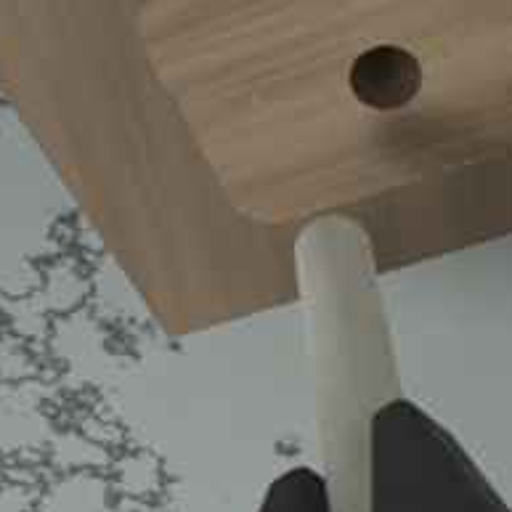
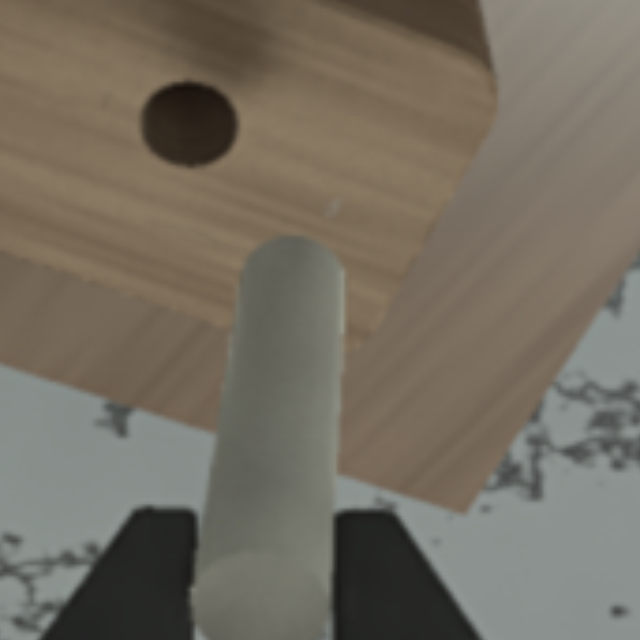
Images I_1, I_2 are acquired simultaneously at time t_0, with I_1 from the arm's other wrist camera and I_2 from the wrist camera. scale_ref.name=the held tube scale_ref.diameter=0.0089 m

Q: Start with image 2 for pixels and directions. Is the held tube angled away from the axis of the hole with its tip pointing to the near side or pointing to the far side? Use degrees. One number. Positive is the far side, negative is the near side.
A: 6

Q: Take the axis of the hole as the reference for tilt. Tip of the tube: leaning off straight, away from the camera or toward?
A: Away

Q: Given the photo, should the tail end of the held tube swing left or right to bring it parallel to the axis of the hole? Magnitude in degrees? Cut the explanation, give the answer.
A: Right, 3 deg

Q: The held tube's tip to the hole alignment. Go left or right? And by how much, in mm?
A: Left, 10 mm

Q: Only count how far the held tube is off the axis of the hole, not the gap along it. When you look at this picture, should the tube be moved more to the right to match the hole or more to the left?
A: left

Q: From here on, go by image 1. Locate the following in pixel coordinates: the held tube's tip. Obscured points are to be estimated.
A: [331, 242]

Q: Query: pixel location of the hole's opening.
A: [385, 78]

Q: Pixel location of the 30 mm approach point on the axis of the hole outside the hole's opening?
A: [395, 218]

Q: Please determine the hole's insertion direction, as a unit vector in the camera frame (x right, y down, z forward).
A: [-0.03, -0.64, 0.77]

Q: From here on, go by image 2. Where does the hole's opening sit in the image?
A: [189, 125]

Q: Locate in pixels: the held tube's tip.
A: [293, 276]

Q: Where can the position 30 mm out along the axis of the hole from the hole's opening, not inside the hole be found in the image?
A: [172, 308]

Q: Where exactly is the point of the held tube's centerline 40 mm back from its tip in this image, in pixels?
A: [262, 580]

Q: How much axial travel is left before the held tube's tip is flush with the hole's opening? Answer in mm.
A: 25 mm

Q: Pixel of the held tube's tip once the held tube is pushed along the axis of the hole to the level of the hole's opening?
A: [292, 126]

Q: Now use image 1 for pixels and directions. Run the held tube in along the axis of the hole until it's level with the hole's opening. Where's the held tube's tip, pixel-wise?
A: [330, 123]

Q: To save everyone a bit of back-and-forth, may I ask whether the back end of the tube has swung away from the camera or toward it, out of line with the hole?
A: Away
